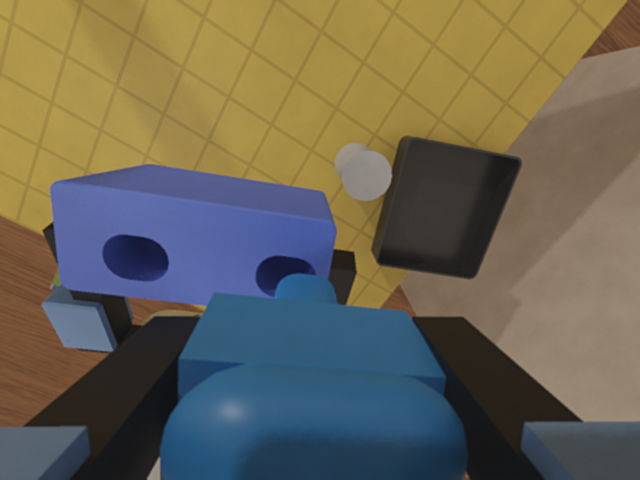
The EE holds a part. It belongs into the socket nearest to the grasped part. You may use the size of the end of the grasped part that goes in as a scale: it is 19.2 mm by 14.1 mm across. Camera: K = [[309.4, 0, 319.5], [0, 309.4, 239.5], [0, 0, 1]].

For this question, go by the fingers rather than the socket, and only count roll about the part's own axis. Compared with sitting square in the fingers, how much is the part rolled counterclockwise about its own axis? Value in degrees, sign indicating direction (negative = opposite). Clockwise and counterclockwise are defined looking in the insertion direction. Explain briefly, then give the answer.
Across its tip, its midline runs from (277, 290) to (332, 295)
Square in the fingers, that would run from (277, 293) to (332, 292)
So it's rolled about 8° clockwise
Final answer: -8

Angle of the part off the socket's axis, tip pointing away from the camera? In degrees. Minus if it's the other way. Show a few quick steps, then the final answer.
Tip at (305, 293)
50 mm back along its center line: (313, 427)
If it were straight, that would be at (304, 431)
The difference has a component of 4.7 px toward the camera
At about 4.31 px/mm, that's 4.7 / 4.31 = 1.1 mm
Its tail end leans asin(1.1 / 50) = 1° that way, so its tip points away from the camera
Final answer: 1

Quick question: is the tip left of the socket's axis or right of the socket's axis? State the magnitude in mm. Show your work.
Tip at (305, 293), socket at (286, 278)
Gap along the axis ≈ 9.6 mm
Pushed straight in, it lands at (305, 279)
Its miss has a component of 19.1 px right
Scale that way ≈ 2.82 px/mm
Offset = 19.1 / 2.82 = 6.8 mm
Final answer: right, 6.8 mm

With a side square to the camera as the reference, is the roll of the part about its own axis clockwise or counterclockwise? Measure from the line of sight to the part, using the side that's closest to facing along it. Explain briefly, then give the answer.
Across its tip, its midline runs from (277, 290) to (332, 295)
Square to the camera, that would run from (277, 295) to (332, 291)
So it's rolled about 11° clockwise
Final answer: clockwise

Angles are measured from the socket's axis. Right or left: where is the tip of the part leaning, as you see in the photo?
left

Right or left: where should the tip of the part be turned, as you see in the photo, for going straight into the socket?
right

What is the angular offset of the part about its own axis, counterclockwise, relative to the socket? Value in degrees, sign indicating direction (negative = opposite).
1

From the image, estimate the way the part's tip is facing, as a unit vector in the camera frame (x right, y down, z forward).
[-0.08, -0.30, 0.95]

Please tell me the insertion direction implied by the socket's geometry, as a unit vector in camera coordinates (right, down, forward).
[-0.04, -0.32, 0.95]
